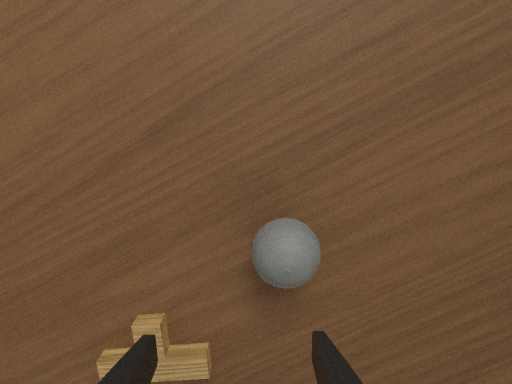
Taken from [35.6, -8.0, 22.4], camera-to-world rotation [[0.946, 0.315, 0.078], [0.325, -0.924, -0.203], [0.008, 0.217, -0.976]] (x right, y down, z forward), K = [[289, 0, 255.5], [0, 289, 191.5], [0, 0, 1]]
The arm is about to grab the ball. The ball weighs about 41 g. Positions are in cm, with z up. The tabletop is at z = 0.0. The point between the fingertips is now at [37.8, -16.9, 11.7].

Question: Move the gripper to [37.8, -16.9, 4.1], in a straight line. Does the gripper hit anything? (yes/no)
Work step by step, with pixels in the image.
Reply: Path of the gripper's tip: [234, 345] to [241, 264]
Height above the table: 11.7 cm to 4.1 cm
After 6.7 cm, a finger hits the ball at [292, 266].
Answer: yes

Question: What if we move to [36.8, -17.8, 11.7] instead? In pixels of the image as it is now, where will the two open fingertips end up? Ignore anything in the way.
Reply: [129, 357] and [283, 354]

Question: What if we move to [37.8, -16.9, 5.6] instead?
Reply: [187, 276] and [293, 274]
